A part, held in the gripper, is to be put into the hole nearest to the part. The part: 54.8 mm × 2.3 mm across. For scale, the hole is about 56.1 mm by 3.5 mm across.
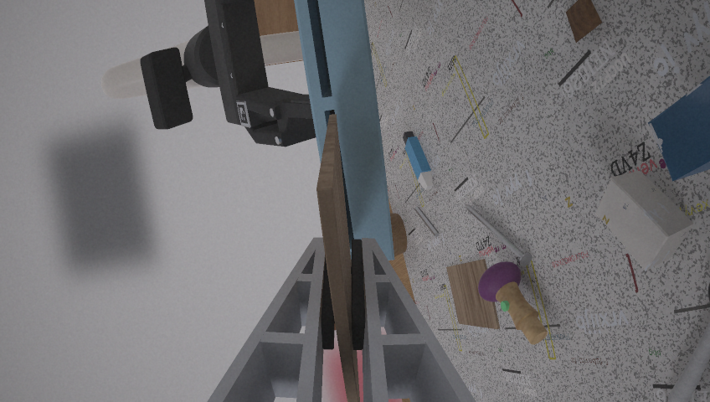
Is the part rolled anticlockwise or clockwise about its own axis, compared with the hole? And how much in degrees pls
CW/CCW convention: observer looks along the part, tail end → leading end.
3° clockwise
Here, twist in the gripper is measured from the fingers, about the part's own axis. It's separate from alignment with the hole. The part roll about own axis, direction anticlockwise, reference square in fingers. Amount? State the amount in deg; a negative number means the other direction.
+6
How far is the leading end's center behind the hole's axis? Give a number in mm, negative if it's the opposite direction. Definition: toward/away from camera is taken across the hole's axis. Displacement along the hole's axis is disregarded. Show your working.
Leading end at (340, 192), hole at (340, 184)
Gap along the axis ≈ 8.4 mm
Pushed straight in, it lands at (341, 183)
Its miss has a component of 1.1 px toward the viewer
Scale that way ≈ 2.51 px/mm
Offset = 1.1 / 2.51 = 0.4 mm
Answer: -0.4
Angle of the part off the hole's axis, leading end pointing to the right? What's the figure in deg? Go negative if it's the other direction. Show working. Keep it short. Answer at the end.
Leading end at (340, 192)
50 mm back along its center line: (342, 266)
If it were straight, that would be at (332, 274)
The difference has a component of 8.8 px to the right
At about 4.35 px/mm, that's 8.8 / 4.35 = 2.0 mm
Its tail end leans asin(2.0 / 50) = 2° that way, so its leading end points to the left
Answer: -2
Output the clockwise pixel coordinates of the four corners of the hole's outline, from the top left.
(324, 110), (334, 109), (355, 248), (346, 249)
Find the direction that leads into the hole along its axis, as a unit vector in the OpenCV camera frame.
[0.01, -0.40, 0.92]
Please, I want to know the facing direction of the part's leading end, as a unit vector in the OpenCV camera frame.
[-0.04, -0.36, 0.93]
